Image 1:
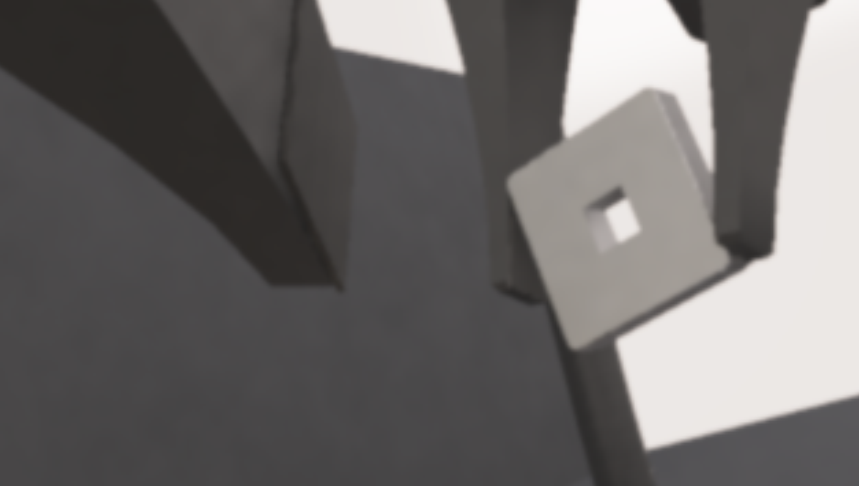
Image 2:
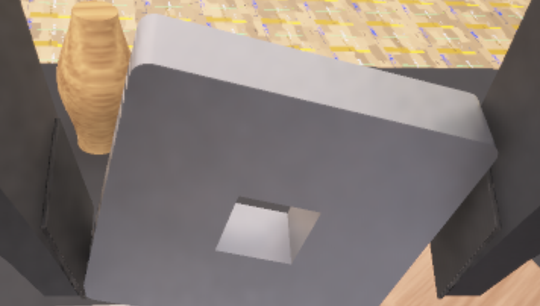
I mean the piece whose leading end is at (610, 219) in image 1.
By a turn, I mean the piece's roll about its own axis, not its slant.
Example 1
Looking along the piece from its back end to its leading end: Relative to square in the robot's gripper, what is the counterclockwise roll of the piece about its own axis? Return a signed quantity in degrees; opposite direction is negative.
-16
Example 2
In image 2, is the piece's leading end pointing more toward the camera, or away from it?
Away
